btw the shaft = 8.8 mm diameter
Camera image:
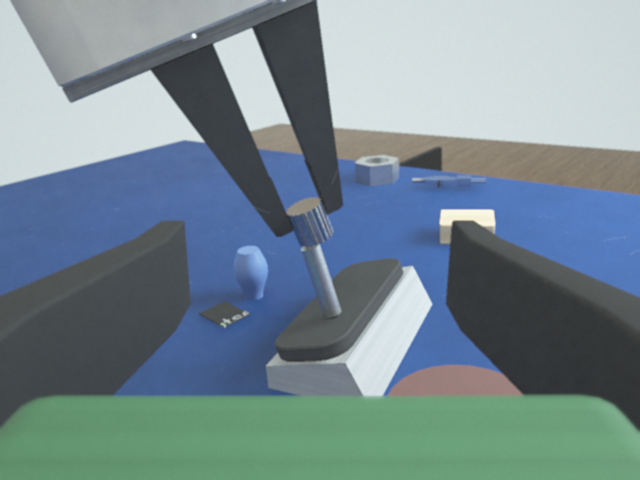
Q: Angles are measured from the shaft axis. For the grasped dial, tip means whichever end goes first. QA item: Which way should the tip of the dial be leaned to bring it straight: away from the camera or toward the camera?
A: The tip should be leaned 10° toward the camera.
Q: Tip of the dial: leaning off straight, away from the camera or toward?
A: Away
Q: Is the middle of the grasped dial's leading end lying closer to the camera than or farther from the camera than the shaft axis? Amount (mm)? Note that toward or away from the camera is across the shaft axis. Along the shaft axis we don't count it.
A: 1.0 mm farther
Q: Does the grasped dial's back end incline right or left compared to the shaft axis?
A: Left
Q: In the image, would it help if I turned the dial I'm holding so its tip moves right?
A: No
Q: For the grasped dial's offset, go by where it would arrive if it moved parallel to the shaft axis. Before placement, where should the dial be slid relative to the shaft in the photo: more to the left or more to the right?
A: It should be slid more to the left.
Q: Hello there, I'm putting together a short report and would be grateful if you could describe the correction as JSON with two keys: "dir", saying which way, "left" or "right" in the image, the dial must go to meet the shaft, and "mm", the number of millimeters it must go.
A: {"dir": "left", "mm": 3.9}
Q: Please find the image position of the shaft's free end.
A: [309, 244]
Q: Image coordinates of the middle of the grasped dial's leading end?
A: [316, 237]
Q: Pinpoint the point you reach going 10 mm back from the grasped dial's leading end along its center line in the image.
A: [308, 218]
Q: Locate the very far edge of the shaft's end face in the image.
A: [308, 242]
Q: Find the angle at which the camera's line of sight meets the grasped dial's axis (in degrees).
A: 66
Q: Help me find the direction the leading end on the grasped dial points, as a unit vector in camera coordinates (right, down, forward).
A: [0.34, 0.84, 0.42]
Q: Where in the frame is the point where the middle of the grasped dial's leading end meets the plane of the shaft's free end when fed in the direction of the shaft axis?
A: [317, 240]
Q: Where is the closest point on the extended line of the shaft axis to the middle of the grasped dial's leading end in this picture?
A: [307, 240]
